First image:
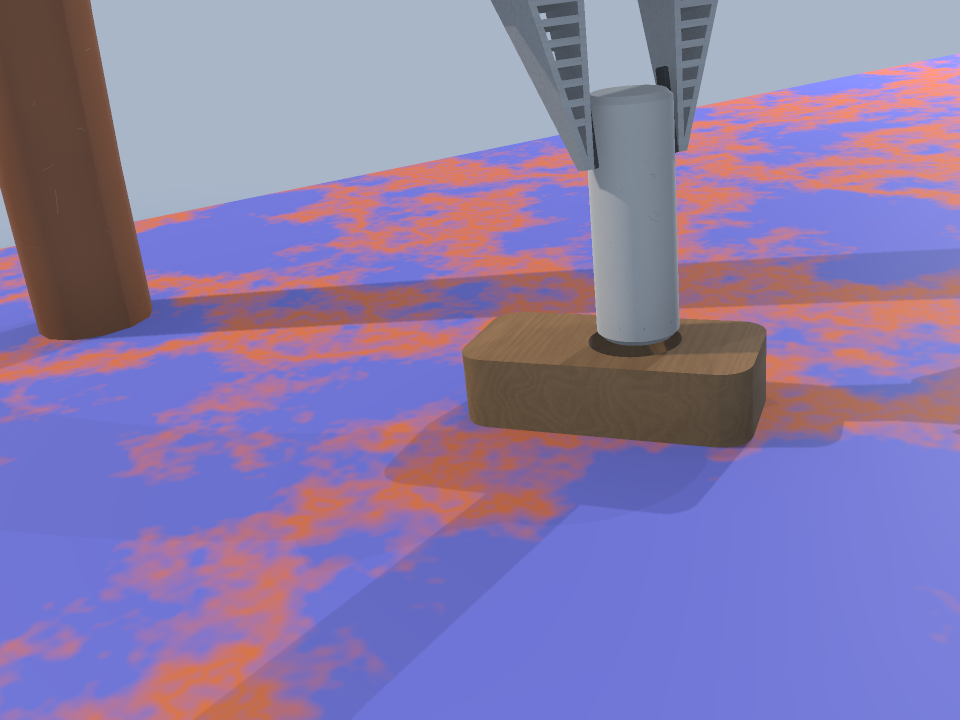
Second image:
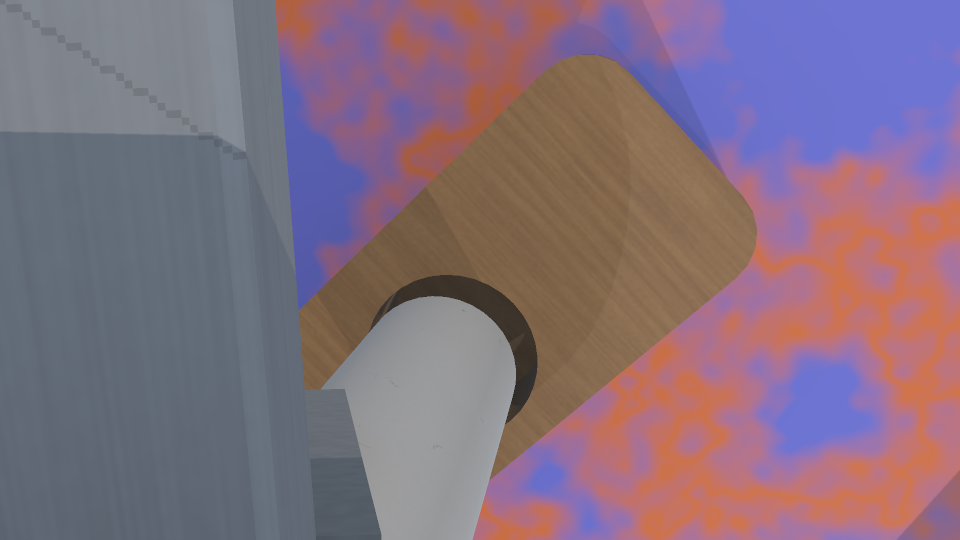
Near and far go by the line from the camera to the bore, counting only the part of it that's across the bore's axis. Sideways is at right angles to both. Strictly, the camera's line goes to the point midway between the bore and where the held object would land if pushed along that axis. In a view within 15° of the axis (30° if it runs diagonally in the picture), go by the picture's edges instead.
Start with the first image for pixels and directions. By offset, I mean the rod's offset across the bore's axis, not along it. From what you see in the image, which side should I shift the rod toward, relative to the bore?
The left

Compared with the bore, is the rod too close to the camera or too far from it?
Too close

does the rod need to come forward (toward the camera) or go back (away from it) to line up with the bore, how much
back, 0.8 mm
